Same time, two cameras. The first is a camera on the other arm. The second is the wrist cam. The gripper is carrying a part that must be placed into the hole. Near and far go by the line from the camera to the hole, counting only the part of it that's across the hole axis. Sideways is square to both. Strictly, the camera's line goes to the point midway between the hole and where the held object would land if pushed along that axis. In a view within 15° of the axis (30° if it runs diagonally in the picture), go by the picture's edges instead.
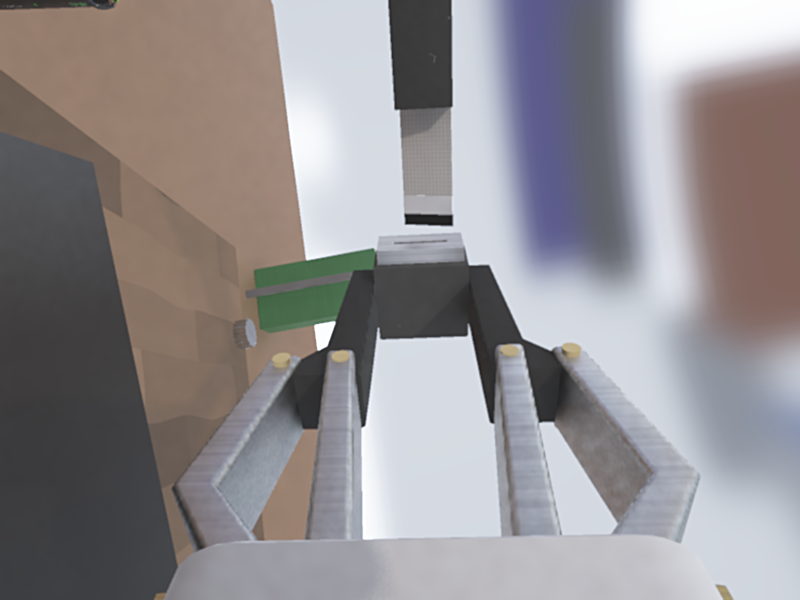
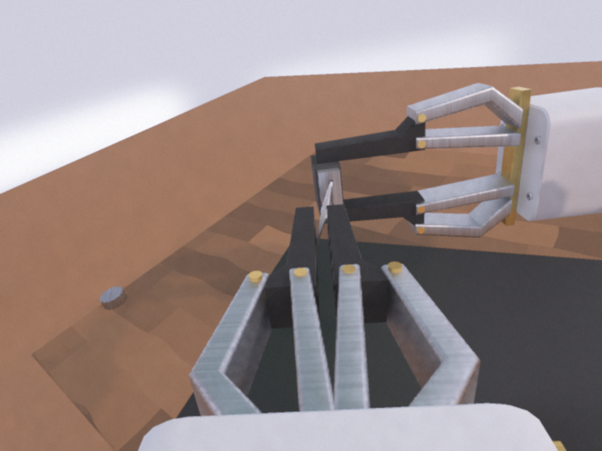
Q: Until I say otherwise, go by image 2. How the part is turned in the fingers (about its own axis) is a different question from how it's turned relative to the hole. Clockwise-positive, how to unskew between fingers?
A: -21°
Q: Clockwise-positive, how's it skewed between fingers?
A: +21°
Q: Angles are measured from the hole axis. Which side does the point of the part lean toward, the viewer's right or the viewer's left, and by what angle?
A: The viewer's right, 10°
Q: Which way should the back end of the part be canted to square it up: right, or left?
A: It should be canted right.
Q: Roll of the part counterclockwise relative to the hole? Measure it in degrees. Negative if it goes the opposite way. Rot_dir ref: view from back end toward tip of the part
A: -23
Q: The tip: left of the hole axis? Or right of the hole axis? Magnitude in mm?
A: left, 1.8 mm
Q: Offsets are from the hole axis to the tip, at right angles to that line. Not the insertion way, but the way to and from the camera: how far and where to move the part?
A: 3.7 mm farther from the camera
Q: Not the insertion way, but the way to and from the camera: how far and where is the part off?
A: 3.7 mm too close to the camera
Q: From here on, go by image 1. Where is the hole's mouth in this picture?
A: x=419, y=241
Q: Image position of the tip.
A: x=428, y=225
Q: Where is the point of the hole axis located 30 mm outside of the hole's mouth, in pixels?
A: x=416, y=152
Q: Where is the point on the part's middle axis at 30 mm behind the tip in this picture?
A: x=425, y=132
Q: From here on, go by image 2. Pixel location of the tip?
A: x=327, y=193
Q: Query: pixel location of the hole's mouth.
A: x=331, y=194
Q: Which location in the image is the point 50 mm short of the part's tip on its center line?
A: x=320, y=232
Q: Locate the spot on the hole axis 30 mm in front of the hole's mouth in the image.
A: x=338, y=214
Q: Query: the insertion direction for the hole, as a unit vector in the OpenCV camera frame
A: [-0.06, -0.43, 0.90]
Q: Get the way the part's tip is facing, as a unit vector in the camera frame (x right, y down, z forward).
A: [0.12, -0.45, 0.89]
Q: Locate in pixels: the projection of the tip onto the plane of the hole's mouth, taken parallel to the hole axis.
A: x=326, y=190
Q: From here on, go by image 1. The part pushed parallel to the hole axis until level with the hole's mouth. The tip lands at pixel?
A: x=429, y=238
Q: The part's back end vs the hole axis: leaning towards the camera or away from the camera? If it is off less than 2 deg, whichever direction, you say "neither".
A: away
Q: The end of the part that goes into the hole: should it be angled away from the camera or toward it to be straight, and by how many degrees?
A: Away from the camera, 11°
